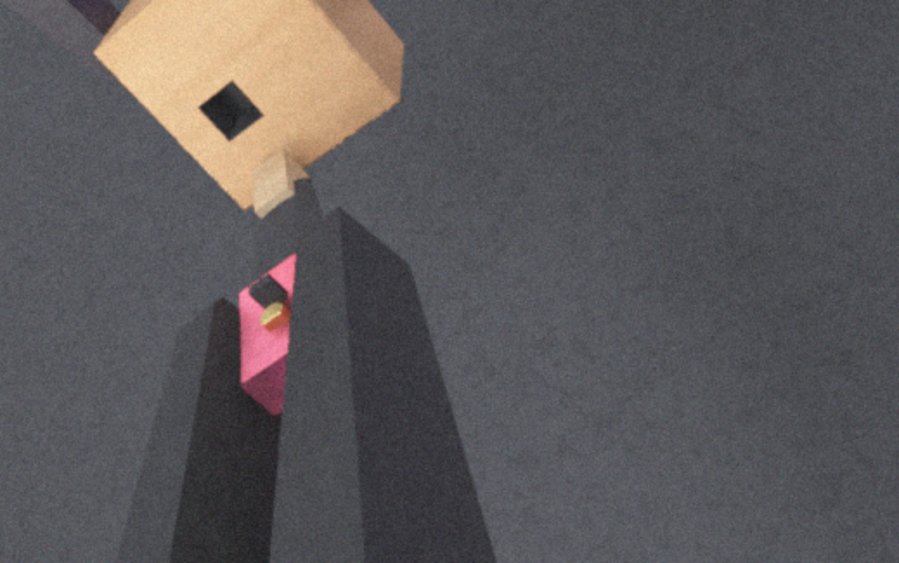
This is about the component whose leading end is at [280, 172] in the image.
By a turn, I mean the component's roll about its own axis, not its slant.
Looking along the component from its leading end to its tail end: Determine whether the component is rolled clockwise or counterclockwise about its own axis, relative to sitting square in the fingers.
counterclockwise
